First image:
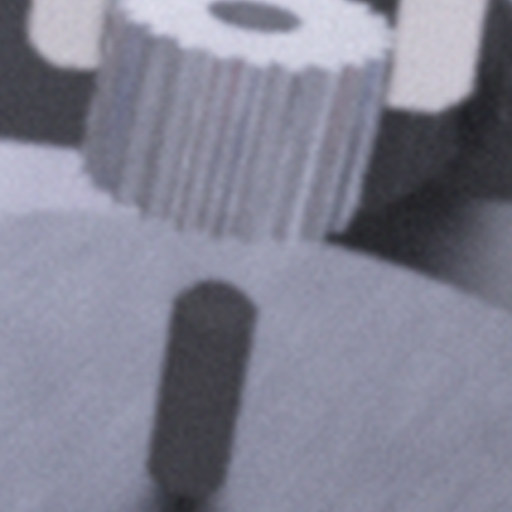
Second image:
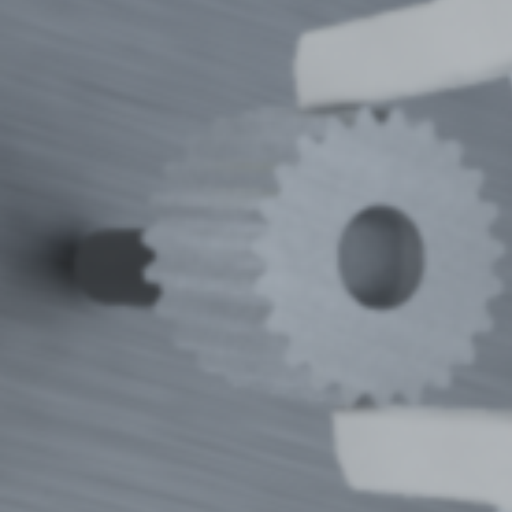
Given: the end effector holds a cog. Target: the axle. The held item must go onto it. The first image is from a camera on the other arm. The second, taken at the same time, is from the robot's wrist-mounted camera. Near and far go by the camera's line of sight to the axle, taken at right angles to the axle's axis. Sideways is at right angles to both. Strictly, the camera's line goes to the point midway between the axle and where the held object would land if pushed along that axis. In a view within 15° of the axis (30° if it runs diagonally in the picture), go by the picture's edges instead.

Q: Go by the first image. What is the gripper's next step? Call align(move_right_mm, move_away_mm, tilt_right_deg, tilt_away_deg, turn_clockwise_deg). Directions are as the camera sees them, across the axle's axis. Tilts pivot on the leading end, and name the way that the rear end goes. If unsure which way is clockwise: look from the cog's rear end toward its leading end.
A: align(1.8, -1.0, -3, -6, 0)
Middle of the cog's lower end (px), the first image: (214, 184)
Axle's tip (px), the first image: (217, 291)
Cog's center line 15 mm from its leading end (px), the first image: (251, 29)
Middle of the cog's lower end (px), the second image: (263, 247)
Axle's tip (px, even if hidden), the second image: (201, 269)
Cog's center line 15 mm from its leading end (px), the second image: (371, 256)
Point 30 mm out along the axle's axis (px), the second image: (377, 273)
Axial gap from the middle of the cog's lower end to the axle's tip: 10 mm
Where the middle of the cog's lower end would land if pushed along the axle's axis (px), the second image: (208, 247)
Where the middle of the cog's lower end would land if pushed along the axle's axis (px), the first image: (197, 282)
